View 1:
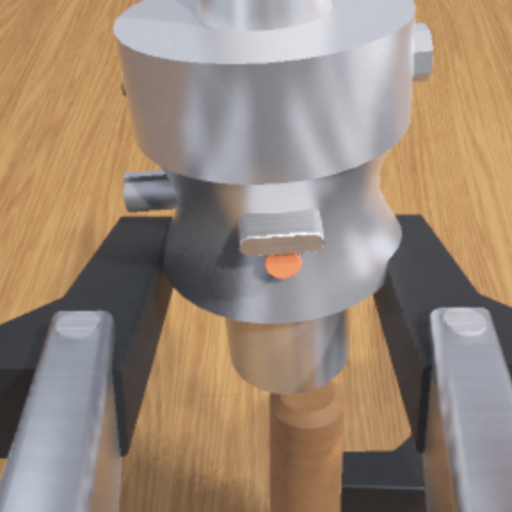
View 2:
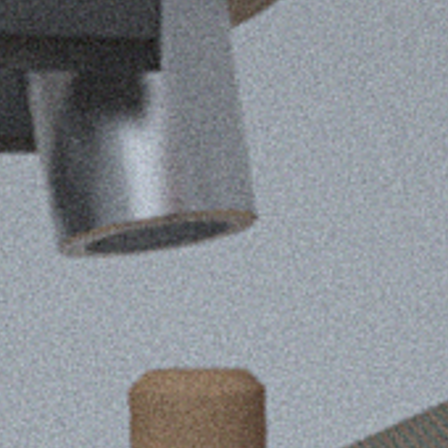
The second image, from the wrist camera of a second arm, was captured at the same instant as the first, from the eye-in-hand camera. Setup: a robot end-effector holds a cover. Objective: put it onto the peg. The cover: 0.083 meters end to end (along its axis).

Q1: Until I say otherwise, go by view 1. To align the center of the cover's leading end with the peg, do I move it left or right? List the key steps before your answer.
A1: Leading end at (289, 346), peg at (307, 391)
Gap along the axis ≈ 13.0 mm
Pushed straight on, it lands at (289, 406)
Its miss has a component of 17.6 px left
Scale that way ≈ 5.54 px/mm
Offset = 17.6 / 5.54 = 3.2 mm
=> right
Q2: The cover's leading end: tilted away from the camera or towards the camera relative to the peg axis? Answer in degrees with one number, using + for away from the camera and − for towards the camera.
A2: 8
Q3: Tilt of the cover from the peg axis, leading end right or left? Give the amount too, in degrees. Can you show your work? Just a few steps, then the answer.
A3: Leading end at (289, 346)
50 mm back along its center line: (269, 73)
If it were straight, that would be at (291, 57)
The difference has a component of 20.7 px left
At about 7.19 px/mm, that's 20.7 / 7.19 = 2.9 mm
Its rear end leans asin(2.9 / 50) = 3° that way, so its leading end points right
=> right, 3°
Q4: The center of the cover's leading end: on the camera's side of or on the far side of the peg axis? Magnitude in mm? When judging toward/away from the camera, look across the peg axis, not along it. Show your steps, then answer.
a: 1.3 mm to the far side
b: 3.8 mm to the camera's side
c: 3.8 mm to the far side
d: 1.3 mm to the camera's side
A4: View 1: leading end at (289, 346), peg at (307, 391)
View 2: leading end at (157, 237), peg at (196, 369)
Let g be the gap along the axis, d the offset away from view 1's camera, and s the offset to the right in view 1
s ≈ -3.2 mm
In view 1 it looks 7.1 mm out along the axis: 0.75 g + 0.66 d + 0.01 s = 7.1
In view 2 it looks -3.6 mm across the axis (right is positive): 1.0 d - 0.07 s = -3.6
Solving: g = 12.9 mm, d = -3.8 mm
=> b
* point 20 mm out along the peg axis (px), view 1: (308, 298)
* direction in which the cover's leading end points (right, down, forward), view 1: [0.06, 0.88, 0.47]
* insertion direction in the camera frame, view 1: [0.00, 0.94, 0.34]
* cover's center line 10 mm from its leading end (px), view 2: (141, 134)
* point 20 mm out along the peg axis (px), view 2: (192, 157)
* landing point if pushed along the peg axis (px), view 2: (161, 368)
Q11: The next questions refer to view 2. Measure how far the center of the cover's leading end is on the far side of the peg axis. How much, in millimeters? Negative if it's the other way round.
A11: 3.5
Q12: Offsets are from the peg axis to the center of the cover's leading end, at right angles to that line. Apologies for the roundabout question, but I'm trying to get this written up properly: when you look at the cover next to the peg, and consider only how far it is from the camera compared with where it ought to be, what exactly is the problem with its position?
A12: It's too far from the camera
